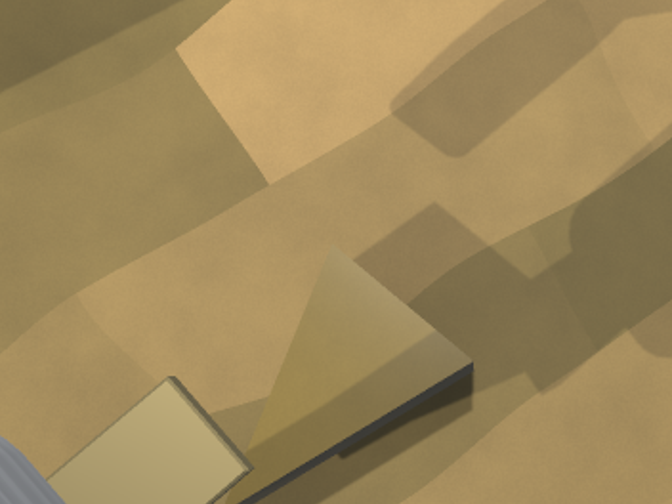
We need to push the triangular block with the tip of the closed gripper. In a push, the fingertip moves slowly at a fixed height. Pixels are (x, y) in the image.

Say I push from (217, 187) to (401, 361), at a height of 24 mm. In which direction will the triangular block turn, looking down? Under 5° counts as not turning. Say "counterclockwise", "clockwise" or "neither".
clockwise
